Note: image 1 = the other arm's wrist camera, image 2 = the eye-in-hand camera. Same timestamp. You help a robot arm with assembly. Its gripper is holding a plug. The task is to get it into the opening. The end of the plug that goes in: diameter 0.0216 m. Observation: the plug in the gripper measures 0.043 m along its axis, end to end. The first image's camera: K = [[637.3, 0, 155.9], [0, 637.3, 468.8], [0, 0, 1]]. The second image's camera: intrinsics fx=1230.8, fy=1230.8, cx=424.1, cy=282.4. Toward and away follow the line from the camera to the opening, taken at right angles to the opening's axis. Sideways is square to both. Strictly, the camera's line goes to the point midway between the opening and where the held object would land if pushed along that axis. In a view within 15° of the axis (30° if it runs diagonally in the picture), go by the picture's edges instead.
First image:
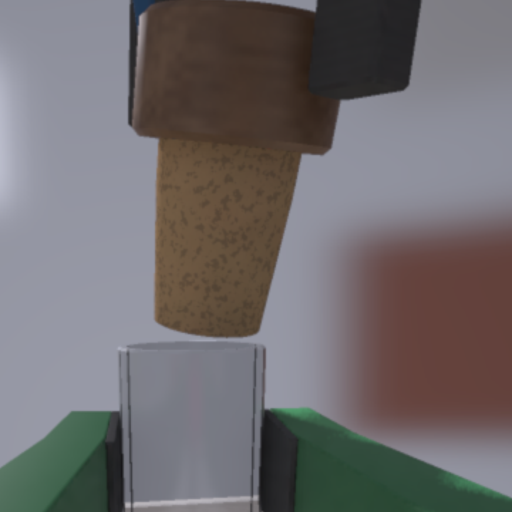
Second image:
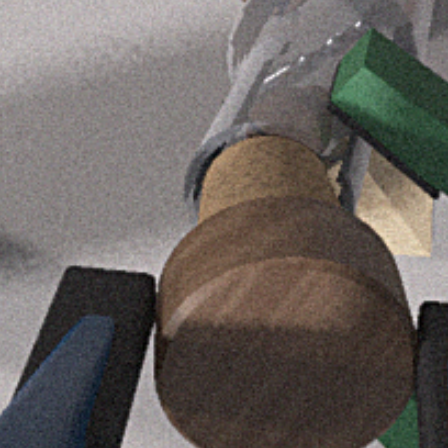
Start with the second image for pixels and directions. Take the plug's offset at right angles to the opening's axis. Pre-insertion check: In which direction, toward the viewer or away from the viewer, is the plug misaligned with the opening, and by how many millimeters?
Toward the viewer, 3.2 mm
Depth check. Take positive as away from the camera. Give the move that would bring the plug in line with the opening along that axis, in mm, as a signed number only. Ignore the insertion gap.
+3.2
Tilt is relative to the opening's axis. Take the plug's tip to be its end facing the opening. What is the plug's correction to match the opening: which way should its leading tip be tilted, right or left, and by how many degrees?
Right, 13 degrees
